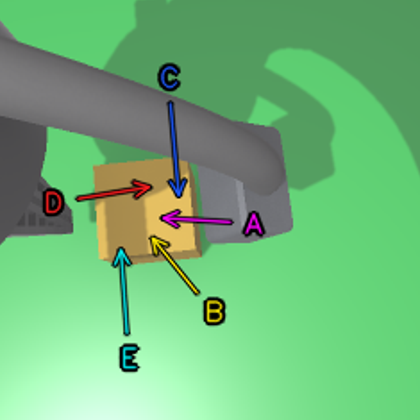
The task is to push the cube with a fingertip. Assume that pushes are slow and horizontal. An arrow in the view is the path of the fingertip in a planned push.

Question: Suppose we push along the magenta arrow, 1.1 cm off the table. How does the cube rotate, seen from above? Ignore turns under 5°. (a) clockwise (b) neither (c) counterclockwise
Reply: b
